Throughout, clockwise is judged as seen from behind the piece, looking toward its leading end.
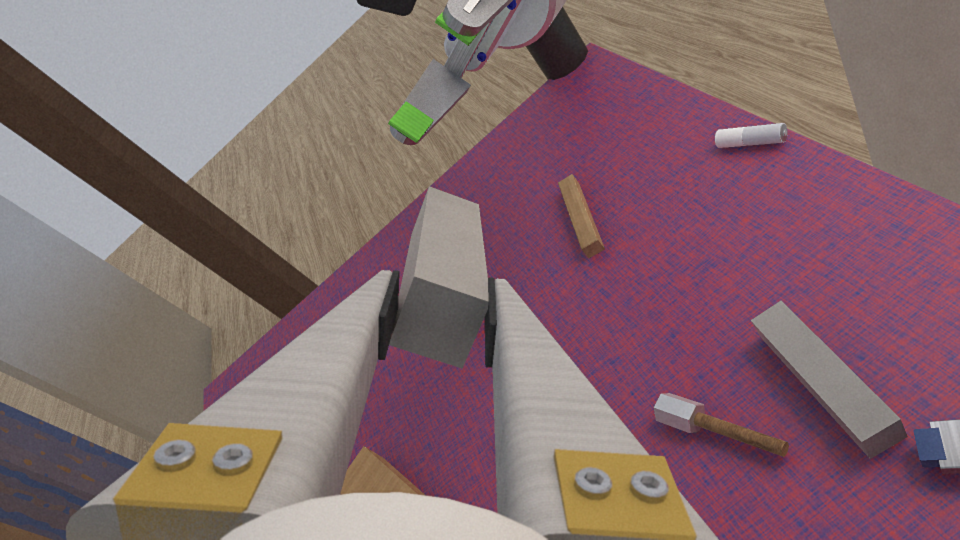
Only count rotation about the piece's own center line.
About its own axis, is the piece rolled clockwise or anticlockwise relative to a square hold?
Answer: clockwise
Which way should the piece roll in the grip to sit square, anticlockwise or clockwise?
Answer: anticlockwise
